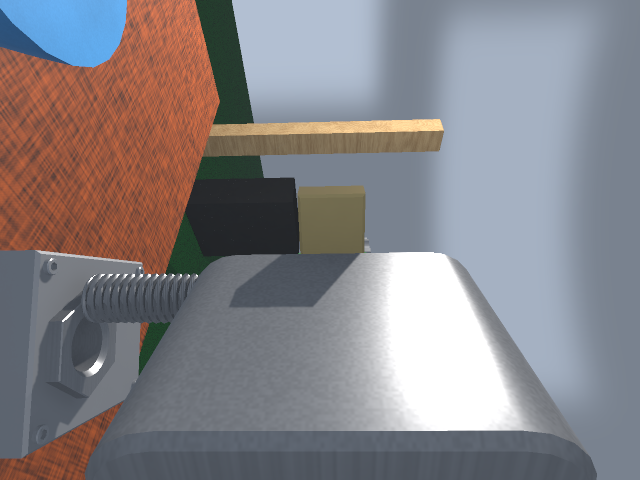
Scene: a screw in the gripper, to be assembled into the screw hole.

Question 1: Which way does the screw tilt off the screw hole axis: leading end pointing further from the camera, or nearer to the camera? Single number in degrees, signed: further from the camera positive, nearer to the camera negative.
0

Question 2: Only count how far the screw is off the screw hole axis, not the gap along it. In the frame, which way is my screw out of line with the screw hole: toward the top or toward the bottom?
top

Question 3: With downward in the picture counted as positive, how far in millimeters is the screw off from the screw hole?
-17.8 mm
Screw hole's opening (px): (91, 343)
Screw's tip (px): (95, 298)
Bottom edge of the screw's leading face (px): (92, 321)
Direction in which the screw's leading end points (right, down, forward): [-1.00, 0.00, 0.03]

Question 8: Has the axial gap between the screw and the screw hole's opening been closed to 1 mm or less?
Yes
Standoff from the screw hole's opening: 0.3 mm
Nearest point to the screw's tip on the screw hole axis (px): (92, 343)
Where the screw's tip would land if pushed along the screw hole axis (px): (94, 298)
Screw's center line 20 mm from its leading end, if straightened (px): (144, 297)
